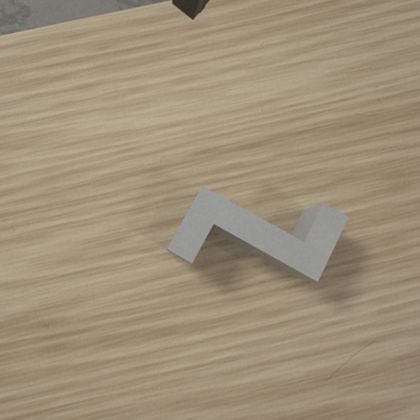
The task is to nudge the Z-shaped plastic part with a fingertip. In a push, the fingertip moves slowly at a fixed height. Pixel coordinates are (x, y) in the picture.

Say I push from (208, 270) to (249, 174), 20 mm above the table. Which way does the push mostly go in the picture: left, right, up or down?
up

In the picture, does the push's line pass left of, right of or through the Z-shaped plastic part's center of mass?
Left of it

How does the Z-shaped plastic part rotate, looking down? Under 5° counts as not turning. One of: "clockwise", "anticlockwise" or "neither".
clockwise
